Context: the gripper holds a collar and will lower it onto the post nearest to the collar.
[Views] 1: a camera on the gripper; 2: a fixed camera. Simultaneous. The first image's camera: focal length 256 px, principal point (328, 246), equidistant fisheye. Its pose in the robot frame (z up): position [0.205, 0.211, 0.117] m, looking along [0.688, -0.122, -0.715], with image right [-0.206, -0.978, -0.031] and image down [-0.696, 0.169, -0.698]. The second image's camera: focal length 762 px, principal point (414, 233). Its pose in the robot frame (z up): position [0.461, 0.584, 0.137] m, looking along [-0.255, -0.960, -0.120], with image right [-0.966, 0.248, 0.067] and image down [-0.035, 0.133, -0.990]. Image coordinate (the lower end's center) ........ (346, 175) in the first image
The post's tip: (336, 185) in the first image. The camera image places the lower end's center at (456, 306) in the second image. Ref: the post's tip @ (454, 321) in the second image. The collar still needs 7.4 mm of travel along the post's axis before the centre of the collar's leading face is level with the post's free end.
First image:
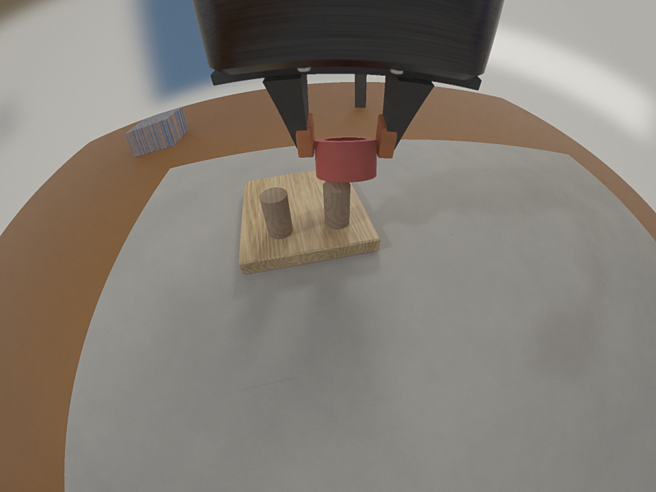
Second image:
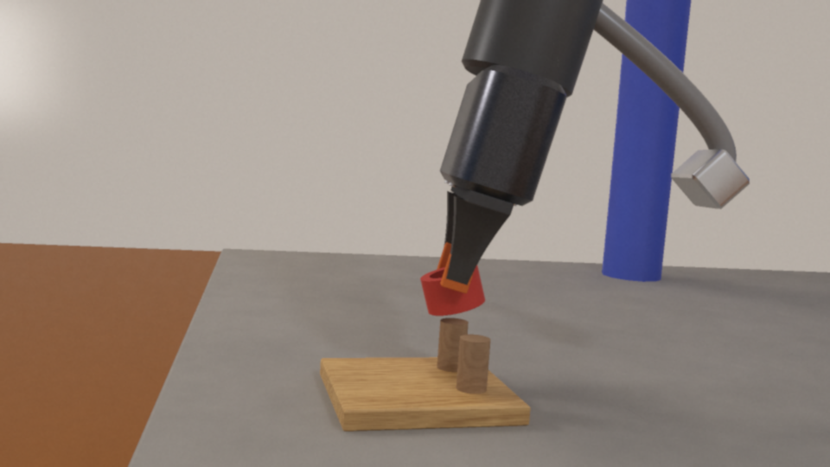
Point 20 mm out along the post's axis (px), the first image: (336, 154)
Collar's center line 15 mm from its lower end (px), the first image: (345, 148)
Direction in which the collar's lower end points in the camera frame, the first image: [0.05, 0.88, 0.48]
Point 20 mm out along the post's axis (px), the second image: (456, 286)
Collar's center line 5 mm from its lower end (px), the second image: (454, 298)
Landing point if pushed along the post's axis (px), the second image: (455, 319)
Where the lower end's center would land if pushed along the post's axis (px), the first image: (346, 186)

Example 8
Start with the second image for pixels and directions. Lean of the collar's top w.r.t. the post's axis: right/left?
Left

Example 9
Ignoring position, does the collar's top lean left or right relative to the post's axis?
Left

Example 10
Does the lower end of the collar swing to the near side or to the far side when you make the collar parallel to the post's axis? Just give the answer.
Near side

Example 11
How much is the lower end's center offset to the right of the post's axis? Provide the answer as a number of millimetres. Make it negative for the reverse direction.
0.8

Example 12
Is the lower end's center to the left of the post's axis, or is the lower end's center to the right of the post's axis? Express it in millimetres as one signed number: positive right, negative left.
0.8

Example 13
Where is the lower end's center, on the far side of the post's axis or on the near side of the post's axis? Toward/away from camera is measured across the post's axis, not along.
Far side

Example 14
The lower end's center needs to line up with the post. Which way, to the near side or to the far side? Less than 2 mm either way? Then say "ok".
Near side

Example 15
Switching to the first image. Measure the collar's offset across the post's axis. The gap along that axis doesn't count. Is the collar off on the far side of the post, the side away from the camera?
No
